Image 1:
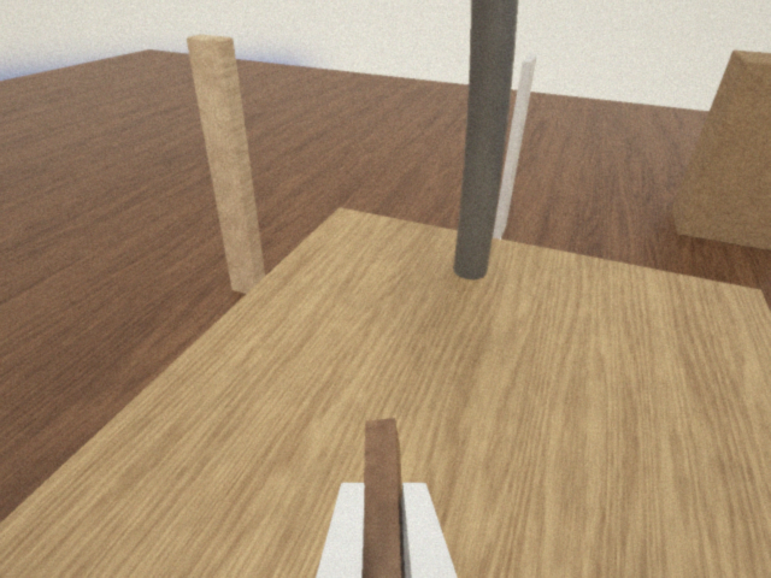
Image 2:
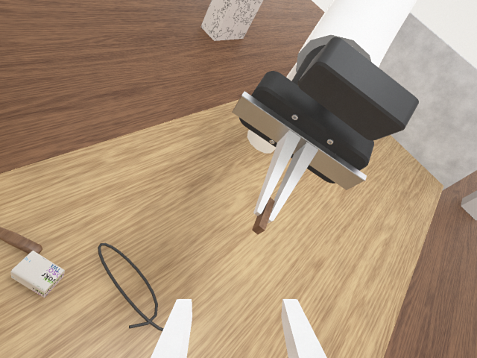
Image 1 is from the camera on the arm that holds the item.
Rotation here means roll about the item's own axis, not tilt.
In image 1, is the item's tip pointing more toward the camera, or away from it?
away
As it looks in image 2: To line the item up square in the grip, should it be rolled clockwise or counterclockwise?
counterclockwise
